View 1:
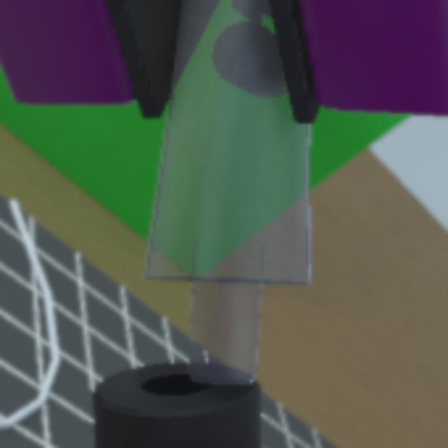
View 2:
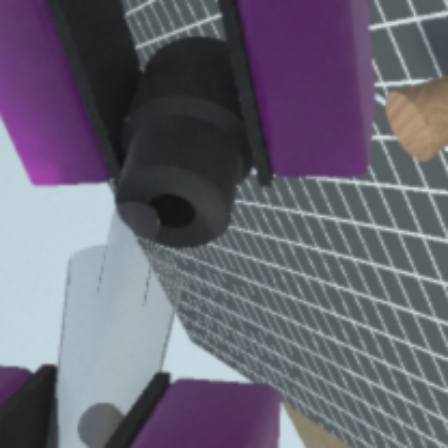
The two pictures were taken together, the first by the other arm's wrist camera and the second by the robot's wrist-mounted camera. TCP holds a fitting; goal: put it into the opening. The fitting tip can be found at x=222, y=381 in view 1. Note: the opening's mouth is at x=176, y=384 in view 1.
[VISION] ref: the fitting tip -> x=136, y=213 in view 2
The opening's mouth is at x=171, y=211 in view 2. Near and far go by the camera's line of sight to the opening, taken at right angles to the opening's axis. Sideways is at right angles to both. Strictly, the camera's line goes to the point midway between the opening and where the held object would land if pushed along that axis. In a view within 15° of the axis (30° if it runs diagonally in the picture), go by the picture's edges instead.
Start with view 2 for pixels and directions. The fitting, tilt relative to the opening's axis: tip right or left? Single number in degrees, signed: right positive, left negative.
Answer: -4.3
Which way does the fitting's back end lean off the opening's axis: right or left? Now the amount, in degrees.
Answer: Right, 4.3°
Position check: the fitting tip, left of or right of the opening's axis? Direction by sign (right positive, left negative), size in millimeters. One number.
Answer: -4
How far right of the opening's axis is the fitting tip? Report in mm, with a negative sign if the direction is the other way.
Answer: -4
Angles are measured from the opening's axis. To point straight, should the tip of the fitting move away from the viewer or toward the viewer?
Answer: away
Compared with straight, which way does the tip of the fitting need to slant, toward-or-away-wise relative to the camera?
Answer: Away from the camera
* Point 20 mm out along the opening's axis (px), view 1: x=174, y=135
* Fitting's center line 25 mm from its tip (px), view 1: x=243, y=66
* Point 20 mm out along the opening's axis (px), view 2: x=137, y=351
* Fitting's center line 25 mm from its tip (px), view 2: x=102, y=415
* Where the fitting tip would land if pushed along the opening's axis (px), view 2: x=137, y=209
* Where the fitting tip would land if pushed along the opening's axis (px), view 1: x=222, y=388
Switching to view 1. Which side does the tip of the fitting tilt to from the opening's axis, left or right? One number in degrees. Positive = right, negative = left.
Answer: -3.3
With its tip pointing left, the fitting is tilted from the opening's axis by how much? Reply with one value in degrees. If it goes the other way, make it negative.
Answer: 3.3
